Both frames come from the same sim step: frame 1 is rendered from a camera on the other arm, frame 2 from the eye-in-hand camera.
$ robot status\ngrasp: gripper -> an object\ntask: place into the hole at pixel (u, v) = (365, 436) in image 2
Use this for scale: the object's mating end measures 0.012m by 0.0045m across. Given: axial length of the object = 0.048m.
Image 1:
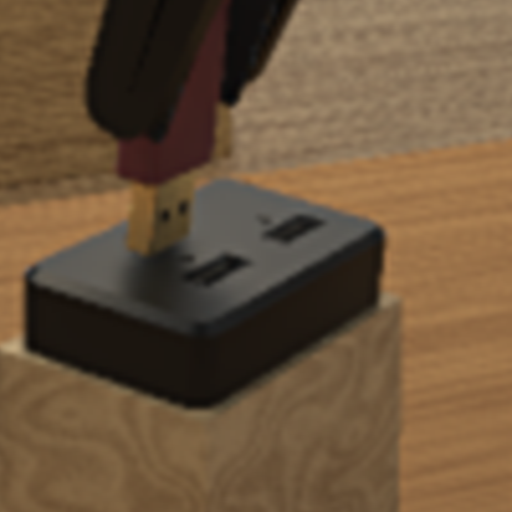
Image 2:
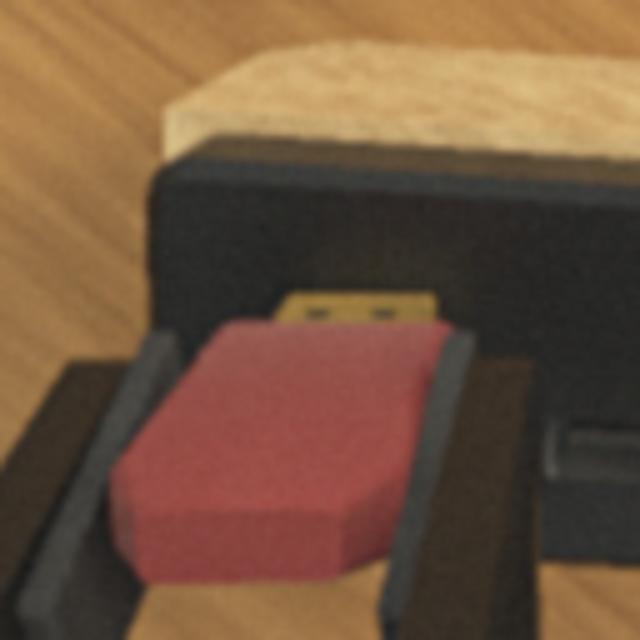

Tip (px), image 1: x=157, y=242
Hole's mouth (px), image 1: x=216, y=269
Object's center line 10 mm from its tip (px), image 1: x=163, y=181
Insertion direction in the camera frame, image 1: [-0.10, 0.91, 0.40]
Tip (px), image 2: x=363, y=319
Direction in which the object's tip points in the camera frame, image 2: [-0.03, -0.25, 0.97]
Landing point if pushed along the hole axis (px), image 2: x=366, y=315
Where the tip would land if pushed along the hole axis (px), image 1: x=157, y=250
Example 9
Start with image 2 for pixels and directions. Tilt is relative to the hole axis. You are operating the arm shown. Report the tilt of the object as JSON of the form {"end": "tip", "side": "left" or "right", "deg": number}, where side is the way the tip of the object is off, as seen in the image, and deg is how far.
{"end": "tip", "side": "left", "deg": 2}
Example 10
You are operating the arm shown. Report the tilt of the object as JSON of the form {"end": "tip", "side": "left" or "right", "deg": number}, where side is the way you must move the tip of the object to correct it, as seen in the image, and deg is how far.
{"end": "tip", "side": "right", "deg": 2}
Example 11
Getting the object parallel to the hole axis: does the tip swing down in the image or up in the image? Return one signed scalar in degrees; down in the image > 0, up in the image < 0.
1
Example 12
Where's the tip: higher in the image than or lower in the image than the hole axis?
Higher
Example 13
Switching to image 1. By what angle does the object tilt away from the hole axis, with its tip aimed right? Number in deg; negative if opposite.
-2
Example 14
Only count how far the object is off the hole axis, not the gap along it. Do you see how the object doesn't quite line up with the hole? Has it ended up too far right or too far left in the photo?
It's ended up too far left.
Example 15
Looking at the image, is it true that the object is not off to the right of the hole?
Yes
